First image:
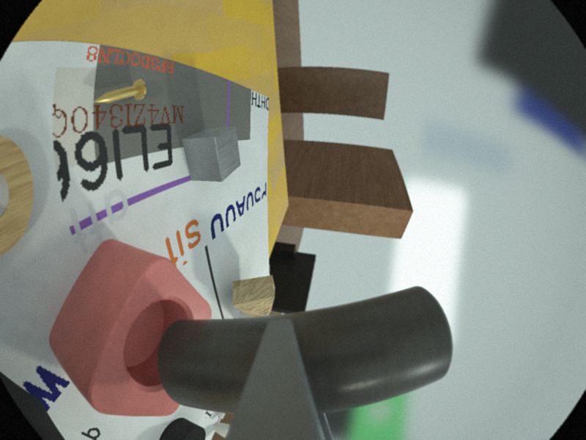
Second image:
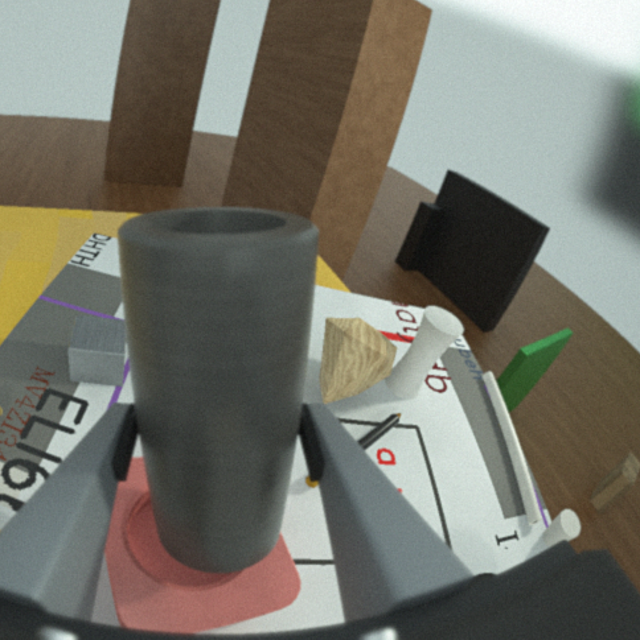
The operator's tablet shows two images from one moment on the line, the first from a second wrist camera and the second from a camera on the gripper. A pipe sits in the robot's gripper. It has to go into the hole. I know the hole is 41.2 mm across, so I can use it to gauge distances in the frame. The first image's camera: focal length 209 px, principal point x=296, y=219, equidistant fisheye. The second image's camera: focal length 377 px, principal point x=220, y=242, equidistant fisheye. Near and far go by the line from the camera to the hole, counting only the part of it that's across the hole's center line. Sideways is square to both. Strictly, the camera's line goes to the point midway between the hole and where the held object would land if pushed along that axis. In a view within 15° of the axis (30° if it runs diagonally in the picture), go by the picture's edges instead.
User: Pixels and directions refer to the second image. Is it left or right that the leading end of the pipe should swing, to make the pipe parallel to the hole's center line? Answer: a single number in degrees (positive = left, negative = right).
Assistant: +17
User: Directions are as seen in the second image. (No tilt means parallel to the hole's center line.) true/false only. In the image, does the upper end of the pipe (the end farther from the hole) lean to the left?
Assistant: true
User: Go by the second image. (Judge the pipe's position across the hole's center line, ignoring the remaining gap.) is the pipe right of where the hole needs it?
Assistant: yes
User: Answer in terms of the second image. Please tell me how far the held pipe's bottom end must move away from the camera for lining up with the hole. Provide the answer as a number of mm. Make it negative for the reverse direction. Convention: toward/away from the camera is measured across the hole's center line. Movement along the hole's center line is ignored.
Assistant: -3.5
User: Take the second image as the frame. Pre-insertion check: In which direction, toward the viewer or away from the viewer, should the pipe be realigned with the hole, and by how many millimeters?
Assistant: Toward the viewer, 3.5 mm
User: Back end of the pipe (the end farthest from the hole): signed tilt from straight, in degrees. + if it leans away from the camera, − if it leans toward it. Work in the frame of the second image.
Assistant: 8°
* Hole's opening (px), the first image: x=164, y=346
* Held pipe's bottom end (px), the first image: x=188, y=363
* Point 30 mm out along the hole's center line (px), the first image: x=228, y=376
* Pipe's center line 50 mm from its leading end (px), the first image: x=310, y=362
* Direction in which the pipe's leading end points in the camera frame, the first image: [-0.98, 0.18, 0.05]
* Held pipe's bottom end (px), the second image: x=218, y=522
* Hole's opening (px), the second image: x=190, y=529
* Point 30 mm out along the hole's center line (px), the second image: x=207, y=497
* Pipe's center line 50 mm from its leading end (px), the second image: x=218, y=405
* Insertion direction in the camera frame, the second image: [-0.21, 0.86, 0.46]
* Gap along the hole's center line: 9.1 mm
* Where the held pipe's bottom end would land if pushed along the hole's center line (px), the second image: x=213, y=530
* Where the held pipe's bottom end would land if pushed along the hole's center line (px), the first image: x=172, y=354
